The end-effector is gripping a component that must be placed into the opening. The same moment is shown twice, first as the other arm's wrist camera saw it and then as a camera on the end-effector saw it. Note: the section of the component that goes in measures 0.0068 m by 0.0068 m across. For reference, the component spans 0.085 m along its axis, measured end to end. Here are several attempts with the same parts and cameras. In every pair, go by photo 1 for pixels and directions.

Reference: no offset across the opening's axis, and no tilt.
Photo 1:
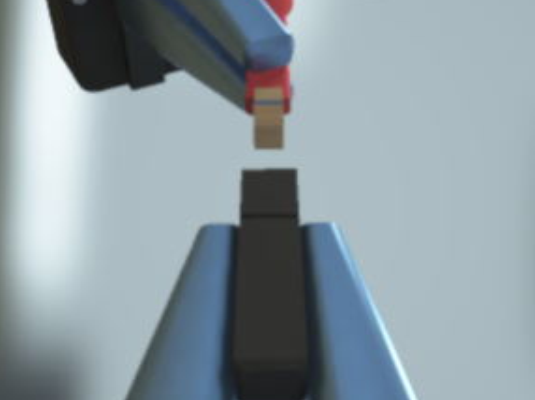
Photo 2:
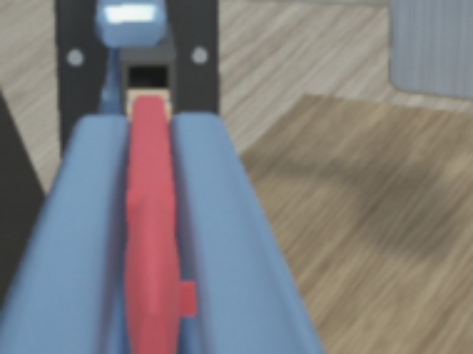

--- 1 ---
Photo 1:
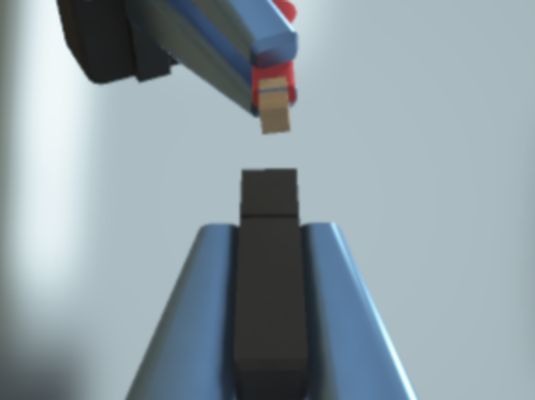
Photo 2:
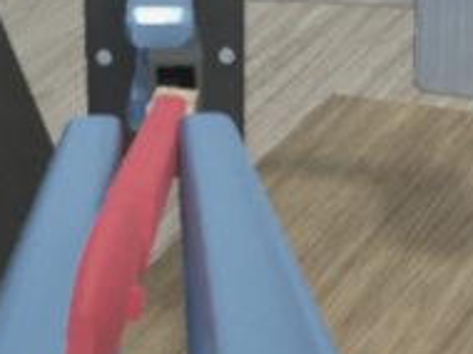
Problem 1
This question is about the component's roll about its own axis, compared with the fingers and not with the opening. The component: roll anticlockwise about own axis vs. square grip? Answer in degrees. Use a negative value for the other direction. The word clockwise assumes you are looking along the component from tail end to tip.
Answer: -6
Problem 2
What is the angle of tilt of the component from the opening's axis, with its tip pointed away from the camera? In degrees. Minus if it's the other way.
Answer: -6
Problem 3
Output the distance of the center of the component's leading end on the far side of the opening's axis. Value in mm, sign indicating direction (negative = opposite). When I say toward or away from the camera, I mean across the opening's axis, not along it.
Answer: 0
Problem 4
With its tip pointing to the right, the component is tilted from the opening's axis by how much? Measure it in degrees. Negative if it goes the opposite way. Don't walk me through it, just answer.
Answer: 0
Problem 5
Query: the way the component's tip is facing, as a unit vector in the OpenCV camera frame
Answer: [0.01, 0.57, -0.82]

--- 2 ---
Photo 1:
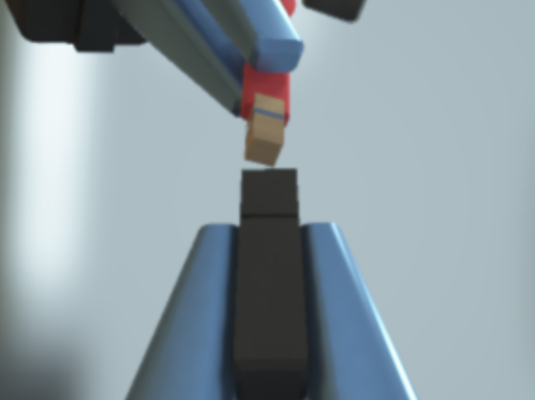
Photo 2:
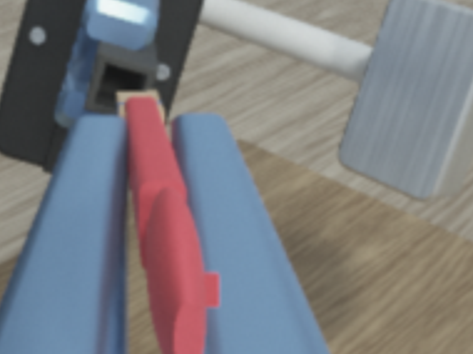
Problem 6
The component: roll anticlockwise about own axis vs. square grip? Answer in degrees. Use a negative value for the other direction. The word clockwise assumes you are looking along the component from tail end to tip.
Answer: 0
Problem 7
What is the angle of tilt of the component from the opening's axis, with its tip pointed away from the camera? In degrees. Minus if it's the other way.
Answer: 2
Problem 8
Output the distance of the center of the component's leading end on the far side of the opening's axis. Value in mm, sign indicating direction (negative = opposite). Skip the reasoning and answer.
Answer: -3
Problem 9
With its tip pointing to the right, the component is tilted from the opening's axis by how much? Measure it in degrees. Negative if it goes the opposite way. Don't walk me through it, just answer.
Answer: -1
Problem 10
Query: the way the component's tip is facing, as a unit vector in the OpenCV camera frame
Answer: [-0.02, 0.67, -0.74]

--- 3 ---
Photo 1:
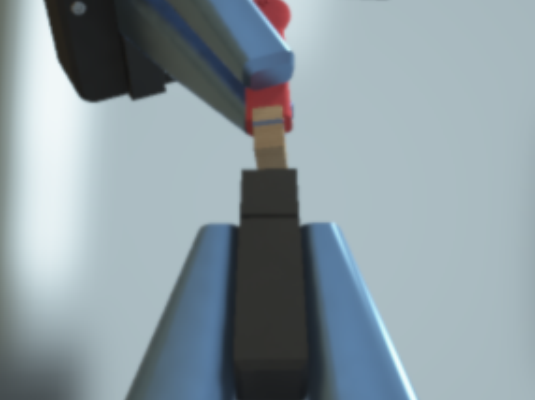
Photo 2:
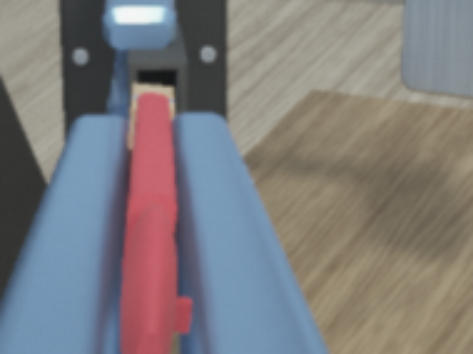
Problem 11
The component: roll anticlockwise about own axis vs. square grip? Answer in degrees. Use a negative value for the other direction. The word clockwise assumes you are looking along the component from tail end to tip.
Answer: -7
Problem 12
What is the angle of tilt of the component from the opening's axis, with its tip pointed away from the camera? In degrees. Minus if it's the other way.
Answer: 0
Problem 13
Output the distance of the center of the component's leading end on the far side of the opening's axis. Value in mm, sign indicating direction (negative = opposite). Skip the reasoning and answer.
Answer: 1
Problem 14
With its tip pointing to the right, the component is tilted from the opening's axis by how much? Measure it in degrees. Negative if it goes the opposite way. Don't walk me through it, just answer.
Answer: 1
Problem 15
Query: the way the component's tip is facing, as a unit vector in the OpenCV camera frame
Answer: [0.03, 0.64, -0.77]

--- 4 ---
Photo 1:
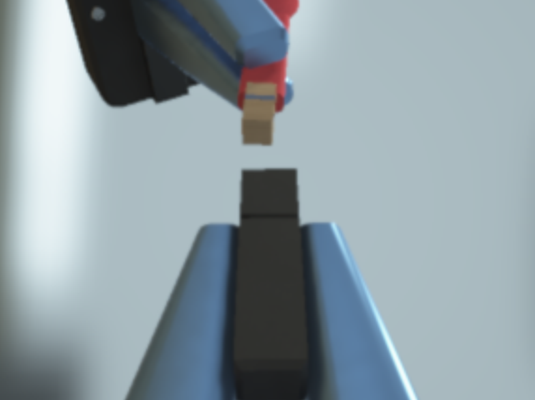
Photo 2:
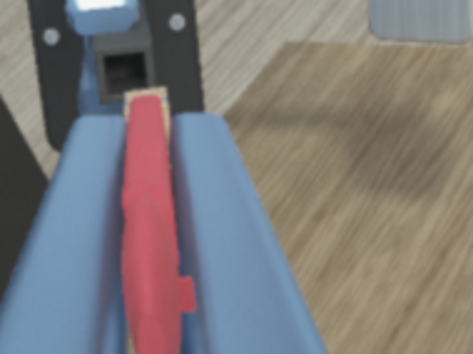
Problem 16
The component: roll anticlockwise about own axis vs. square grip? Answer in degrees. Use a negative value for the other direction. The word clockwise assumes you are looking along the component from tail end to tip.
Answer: 7
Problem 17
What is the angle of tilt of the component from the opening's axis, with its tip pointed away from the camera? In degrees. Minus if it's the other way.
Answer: -2
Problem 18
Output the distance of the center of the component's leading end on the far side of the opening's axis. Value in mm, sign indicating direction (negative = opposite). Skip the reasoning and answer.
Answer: -3
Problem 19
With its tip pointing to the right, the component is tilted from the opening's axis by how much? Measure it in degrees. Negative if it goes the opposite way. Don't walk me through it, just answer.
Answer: -3
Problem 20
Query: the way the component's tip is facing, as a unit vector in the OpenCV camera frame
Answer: [-0.05, 0.62, -0.78]

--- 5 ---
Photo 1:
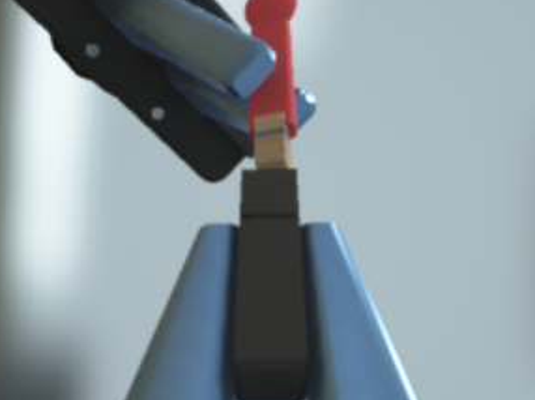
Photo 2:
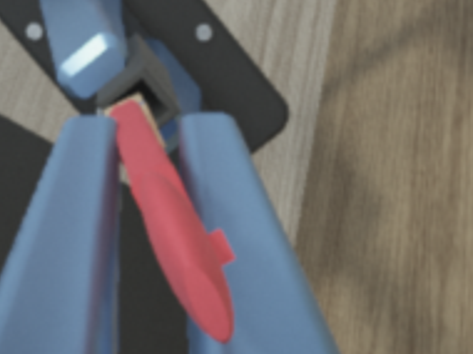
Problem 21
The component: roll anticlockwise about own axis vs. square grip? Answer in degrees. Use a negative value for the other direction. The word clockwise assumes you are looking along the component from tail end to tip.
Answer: 24
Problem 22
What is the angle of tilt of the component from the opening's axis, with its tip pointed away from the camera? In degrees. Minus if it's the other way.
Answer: 4
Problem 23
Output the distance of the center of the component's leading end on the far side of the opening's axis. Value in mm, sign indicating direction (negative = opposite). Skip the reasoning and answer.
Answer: 2
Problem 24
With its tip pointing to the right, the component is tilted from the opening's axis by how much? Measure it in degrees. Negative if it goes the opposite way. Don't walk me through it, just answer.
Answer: 0
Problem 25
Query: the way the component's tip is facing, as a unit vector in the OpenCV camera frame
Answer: [0.01, 0.70, -0.72]
